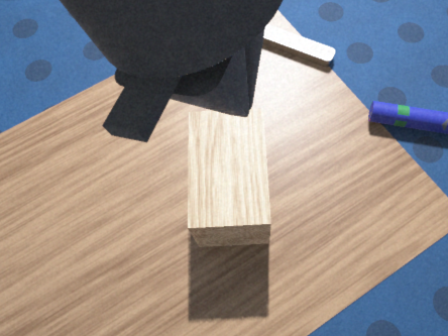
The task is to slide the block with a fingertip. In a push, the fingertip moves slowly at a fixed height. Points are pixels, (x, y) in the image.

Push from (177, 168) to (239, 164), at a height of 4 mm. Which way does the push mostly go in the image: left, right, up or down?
right

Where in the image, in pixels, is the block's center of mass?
(230, 179)

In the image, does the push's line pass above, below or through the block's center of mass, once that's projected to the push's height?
Above it

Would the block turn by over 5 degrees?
Yes.
